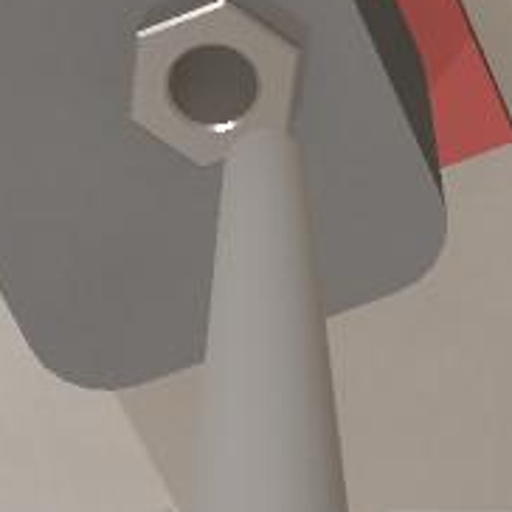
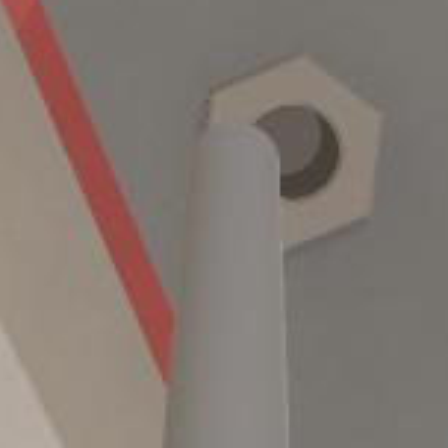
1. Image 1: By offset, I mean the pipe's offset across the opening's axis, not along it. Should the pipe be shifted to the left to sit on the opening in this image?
Yes
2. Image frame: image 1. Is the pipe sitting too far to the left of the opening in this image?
No
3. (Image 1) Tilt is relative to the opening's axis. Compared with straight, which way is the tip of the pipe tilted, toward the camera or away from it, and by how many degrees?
Away from the camera, 18°
